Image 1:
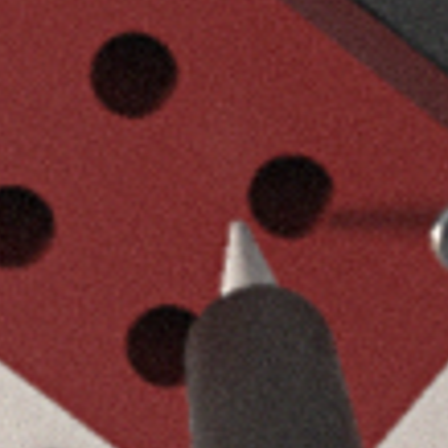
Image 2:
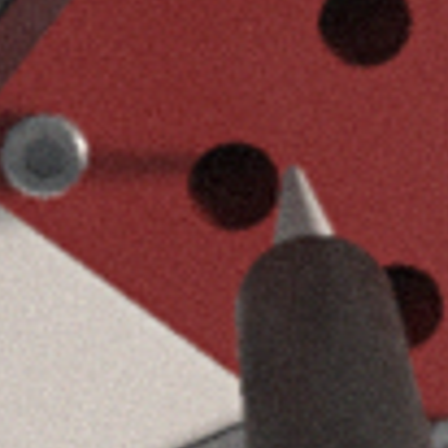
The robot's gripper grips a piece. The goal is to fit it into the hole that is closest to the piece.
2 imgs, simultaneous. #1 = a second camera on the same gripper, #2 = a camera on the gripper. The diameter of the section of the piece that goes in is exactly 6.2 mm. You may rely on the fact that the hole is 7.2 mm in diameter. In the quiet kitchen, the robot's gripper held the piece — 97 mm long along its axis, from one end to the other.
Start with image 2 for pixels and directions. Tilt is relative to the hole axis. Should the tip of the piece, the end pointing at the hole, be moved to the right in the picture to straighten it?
No
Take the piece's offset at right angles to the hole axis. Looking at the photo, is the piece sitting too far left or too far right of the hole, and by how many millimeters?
Too far right, 4.5 mm
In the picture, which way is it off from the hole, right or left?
right
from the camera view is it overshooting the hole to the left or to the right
to the right
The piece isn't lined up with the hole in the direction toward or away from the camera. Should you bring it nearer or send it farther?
Farther
